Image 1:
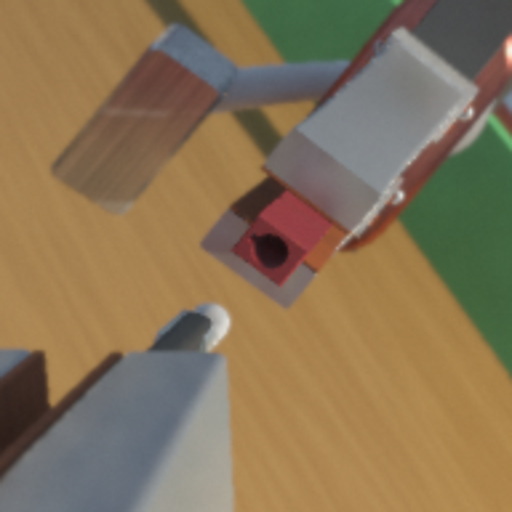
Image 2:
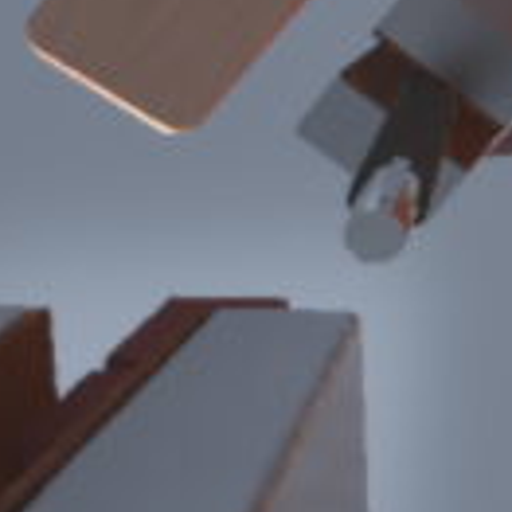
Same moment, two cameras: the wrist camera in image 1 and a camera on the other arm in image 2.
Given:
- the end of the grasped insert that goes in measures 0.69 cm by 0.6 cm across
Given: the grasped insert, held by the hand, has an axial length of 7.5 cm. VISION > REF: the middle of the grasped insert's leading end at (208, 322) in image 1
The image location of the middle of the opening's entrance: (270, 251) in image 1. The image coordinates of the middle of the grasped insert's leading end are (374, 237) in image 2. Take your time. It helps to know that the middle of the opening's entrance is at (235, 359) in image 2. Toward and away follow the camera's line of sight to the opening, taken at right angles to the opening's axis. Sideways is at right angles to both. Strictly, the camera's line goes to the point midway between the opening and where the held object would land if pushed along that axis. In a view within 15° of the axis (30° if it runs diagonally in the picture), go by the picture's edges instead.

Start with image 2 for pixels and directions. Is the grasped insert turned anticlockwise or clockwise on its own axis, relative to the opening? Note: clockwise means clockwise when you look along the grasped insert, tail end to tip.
anticlockwise

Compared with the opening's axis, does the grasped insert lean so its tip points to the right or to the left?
right

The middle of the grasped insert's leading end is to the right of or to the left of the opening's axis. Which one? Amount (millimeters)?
right, 2.1 mm

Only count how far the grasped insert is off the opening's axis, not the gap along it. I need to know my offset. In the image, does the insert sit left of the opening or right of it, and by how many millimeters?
Right of it, 2.1 mm
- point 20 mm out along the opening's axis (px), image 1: (231, 290)
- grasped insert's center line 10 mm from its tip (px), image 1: (190, 340)
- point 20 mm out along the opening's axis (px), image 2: (323, 261)
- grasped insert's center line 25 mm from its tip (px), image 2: (405, 157)
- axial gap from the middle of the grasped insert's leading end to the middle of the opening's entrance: 27.9 mm
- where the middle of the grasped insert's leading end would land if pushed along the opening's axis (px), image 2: (265, 367)
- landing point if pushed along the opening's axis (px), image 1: (265, 262)

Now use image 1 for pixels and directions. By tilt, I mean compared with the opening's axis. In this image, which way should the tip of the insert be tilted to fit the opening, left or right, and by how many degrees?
Right, 6 degrees

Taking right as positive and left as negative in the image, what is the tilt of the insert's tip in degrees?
-6°
